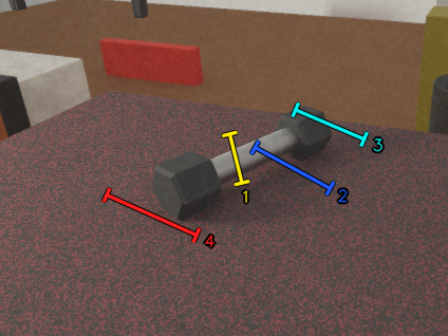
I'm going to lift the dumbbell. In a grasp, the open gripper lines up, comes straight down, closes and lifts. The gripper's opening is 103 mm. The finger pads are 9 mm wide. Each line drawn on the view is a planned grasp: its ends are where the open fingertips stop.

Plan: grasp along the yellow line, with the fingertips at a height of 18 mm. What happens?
It swings in the fingers, since they grip too far from its center of mass.
